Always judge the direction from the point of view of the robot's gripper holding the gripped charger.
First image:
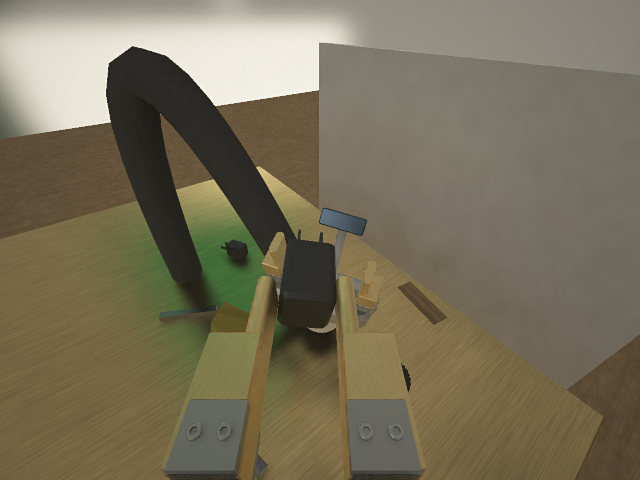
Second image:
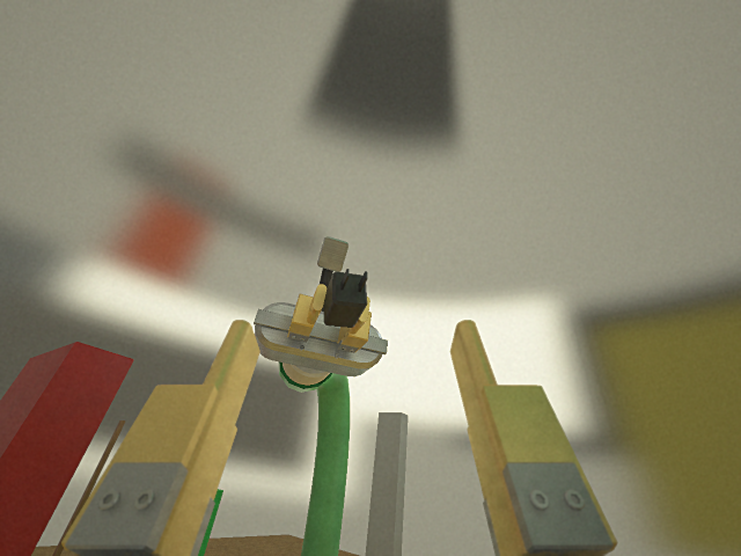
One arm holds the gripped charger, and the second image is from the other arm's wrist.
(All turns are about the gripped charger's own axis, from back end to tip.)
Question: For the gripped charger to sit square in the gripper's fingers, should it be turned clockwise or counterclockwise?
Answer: Counterclockwise
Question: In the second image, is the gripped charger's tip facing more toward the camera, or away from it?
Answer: Toward
